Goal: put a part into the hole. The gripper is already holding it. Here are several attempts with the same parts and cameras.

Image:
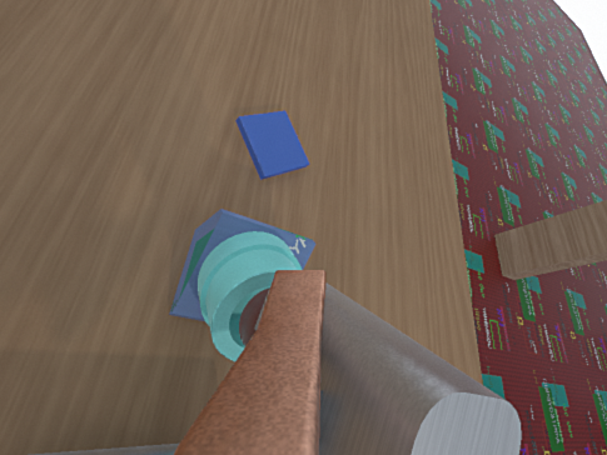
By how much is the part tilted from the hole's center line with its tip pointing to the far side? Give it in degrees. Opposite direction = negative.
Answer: +13

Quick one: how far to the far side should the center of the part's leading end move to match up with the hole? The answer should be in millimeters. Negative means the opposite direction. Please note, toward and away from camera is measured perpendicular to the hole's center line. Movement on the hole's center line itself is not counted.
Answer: +5

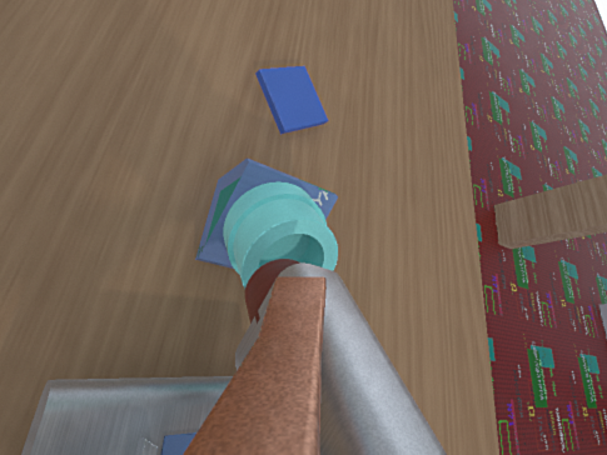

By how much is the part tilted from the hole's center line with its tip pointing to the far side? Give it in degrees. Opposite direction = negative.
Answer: 0

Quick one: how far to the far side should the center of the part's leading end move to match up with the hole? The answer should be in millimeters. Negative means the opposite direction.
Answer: +3

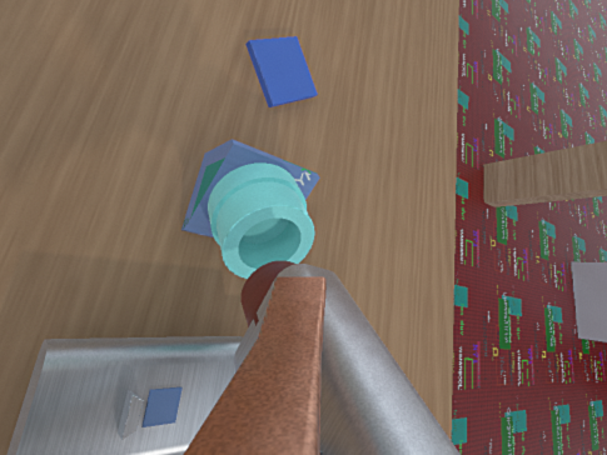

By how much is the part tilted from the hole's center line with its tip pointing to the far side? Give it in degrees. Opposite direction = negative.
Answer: +8

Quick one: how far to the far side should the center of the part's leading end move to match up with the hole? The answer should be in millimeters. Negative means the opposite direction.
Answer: +4

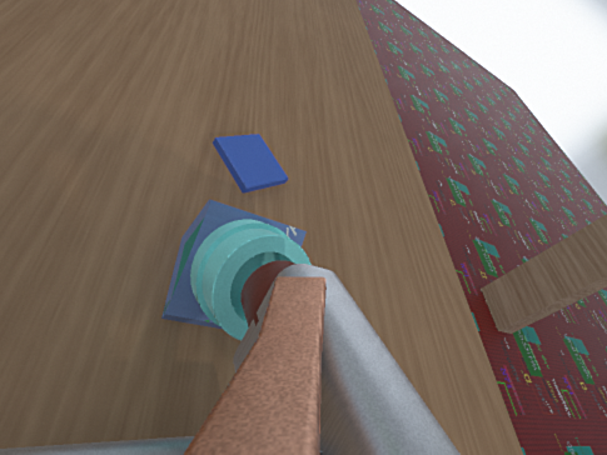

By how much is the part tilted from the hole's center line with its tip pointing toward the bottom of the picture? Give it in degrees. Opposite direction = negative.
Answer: -20

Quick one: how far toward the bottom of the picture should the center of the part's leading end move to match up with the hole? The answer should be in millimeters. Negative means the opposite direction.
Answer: +2

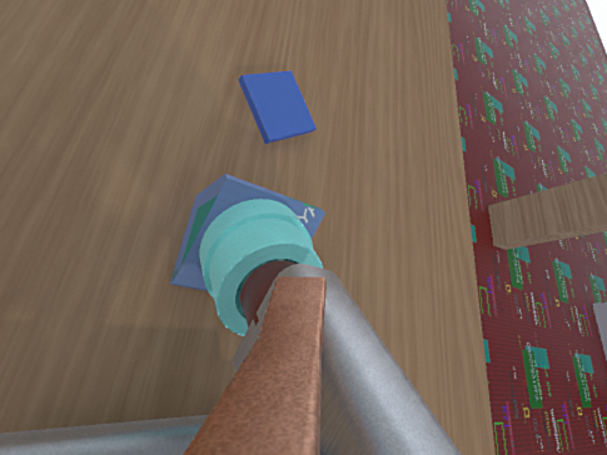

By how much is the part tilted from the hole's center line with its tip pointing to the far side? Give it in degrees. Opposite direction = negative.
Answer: 0

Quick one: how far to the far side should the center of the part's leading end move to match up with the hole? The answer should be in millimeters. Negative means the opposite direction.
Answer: +1

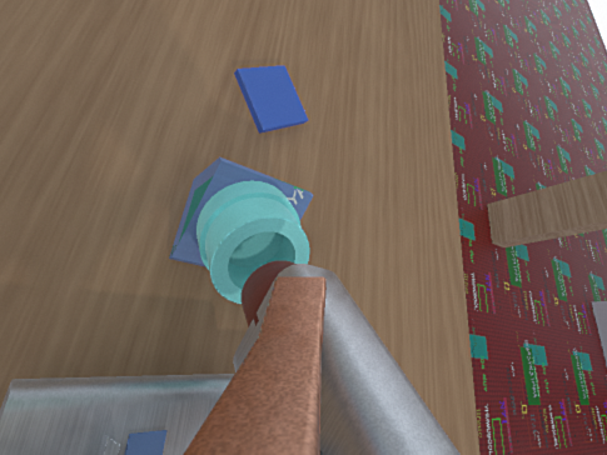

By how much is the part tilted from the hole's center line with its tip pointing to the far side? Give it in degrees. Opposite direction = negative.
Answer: 0

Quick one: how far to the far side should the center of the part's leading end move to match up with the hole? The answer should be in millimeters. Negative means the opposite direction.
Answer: 0
